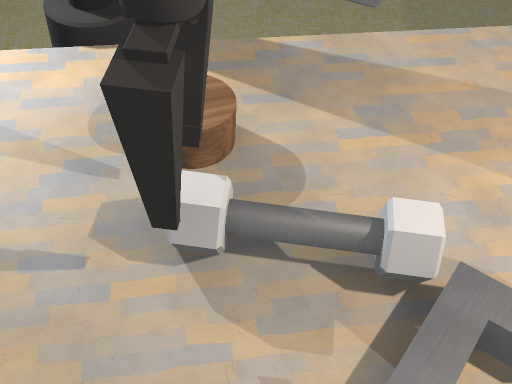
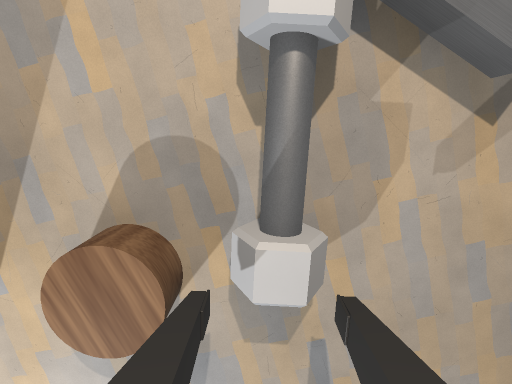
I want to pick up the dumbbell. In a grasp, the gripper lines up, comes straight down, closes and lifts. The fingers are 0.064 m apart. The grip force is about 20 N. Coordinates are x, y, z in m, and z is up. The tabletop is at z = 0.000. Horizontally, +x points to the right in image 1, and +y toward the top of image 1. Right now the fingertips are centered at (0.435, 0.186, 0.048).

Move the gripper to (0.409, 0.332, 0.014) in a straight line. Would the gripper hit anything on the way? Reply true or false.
true
